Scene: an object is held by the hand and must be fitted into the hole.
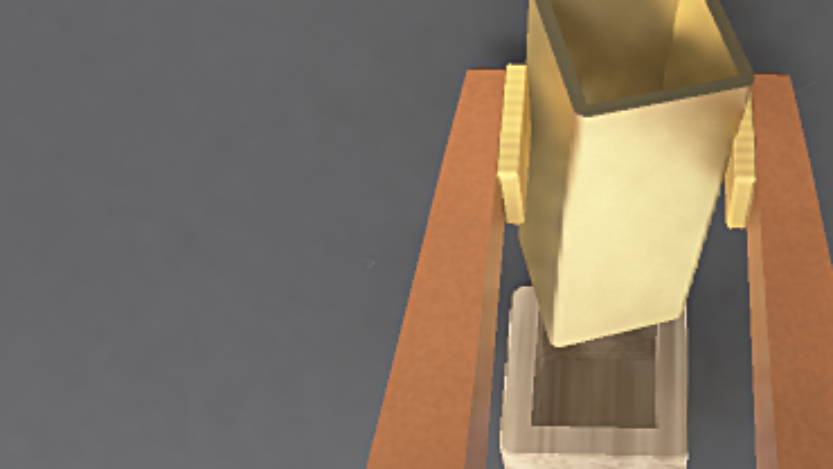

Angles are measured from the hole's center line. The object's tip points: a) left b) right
a

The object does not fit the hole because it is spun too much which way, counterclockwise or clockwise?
counterclockwise

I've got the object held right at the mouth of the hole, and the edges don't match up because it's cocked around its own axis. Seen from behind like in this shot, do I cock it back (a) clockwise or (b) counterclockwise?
a

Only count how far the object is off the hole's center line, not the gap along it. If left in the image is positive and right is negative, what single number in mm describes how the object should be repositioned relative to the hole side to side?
+0.8 mm

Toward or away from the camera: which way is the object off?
Away from the camera

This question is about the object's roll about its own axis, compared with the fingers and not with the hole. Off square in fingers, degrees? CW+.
-18°
